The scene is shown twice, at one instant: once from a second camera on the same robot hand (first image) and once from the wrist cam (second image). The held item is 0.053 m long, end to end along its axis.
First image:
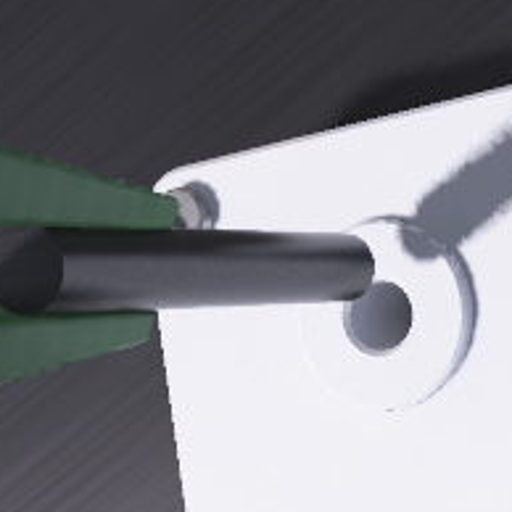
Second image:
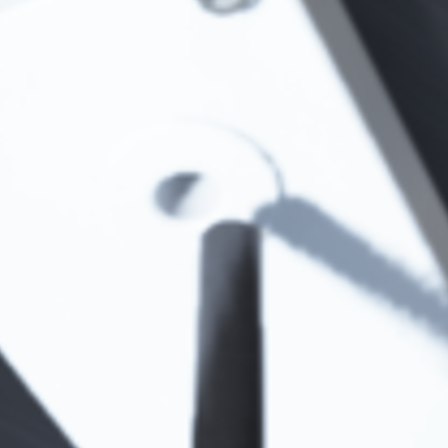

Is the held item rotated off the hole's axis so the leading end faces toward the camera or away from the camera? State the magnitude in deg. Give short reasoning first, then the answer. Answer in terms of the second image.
Leading end at [231, 241]
20 mm back along its center line: [229, 409]
If it were straight, that would be at [232, 397]
The difference has a component of 11.9 px away from the camera
At about 8.19 px/mm, that's 11.9 / 8.19 = 1.5 mm
Its rear end leans asin(1.5 / 20) = 4° that way, so its leading end points toward the camera
So: Toward, 4°
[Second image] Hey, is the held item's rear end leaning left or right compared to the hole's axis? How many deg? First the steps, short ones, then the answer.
Leading end at [231, 241]
20 mm back along its center line: [229, 409]
If it were straight, that would be at [232, 397]
The difference has a component of 3.2 px left
At about 11.73 px/mm, that's 3.2 / 11.73 = 0.3 mm
Its rear end leans asin(0.3 / 20) = 1° that way, so its leading end points right
So: Left, 1°
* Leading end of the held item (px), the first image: [343, 267]
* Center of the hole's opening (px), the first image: [378, 315]
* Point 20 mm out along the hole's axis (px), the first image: [273, 312]
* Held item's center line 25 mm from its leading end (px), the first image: [216, 268]
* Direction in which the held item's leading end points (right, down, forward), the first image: [0.37, 0.00, 0.93]
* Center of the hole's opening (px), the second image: [188, 200]
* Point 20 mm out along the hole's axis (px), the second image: [183, 342]
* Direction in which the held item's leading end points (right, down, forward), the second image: [0.00, -0.60, 0.80]
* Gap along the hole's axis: 7.5 mm
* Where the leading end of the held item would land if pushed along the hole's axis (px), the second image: [230, 192]
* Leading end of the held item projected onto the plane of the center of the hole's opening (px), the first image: [380, 269]
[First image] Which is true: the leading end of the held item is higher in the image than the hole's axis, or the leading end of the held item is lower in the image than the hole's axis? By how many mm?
Higher, 4.4 mm
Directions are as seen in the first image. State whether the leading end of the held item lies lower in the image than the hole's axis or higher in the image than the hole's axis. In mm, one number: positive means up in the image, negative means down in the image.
4.4
